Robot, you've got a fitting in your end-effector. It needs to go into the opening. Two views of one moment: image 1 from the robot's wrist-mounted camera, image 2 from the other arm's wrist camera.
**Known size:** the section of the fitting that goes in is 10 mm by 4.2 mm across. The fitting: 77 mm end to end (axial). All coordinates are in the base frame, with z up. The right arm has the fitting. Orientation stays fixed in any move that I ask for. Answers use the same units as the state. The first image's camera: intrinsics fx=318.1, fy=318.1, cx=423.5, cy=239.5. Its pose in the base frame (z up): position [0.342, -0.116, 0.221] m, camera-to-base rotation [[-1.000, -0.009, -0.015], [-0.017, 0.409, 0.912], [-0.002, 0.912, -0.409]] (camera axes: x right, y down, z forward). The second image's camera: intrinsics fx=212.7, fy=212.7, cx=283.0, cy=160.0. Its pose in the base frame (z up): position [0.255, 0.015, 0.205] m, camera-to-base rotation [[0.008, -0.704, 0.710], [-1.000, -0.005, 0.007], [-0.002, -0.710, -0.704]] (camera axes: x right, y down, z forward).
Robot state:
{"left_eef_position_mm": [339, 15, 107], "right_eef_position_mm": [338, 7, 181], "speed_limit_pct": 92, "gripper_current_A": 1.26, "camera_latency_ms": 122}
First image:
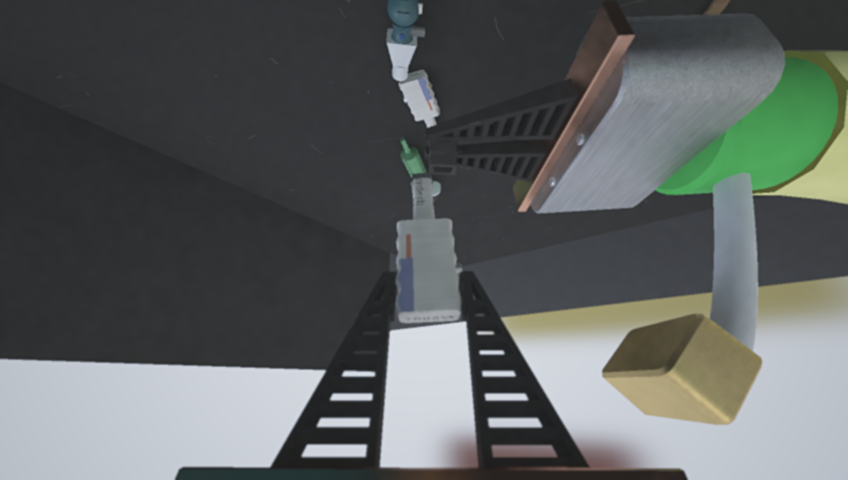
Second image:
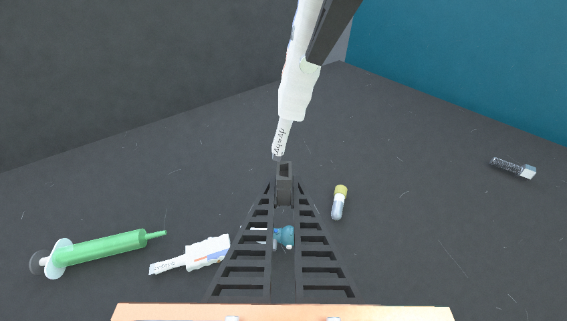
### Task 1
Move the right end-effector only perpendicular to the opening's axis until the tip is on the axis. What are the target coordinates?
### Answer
[328, 2, 181]
